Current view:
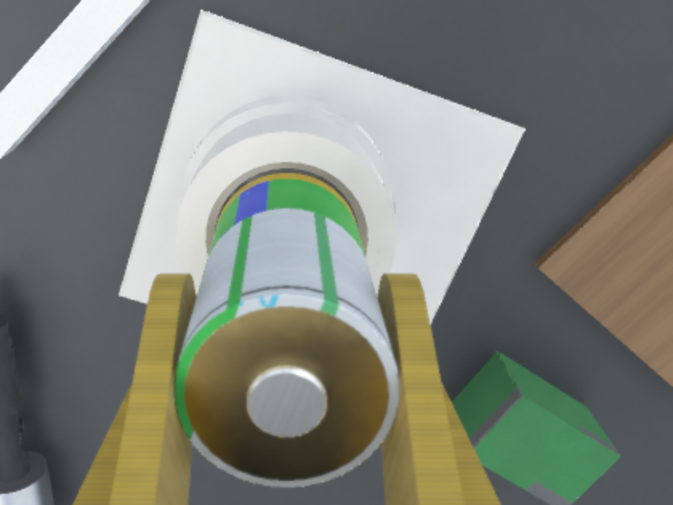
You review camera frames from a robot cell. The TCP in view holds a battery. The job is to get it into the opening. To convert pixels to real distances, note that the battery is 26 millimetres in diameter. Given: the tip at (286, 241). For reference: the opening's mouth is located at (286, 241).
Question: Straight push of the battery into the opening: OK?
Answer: Yes. It's lined up and straight, so push it straight in.
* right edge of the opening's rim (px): (359, 241)
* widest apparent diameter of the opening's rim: 145 px
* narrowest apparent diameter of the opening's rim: 135 px
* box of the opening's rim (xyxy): [214, 170, 359, 306]
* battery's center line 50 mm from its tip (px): (286, 398)
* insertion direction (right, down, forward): [0.00, -0.37, 0.93]
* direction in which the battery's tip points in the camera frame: [0.00, -0.37, 0.93]
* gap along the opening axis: 0.1 mm
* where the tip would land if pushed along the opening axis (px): (286, 241)
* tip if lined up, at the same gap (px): (286, 241)
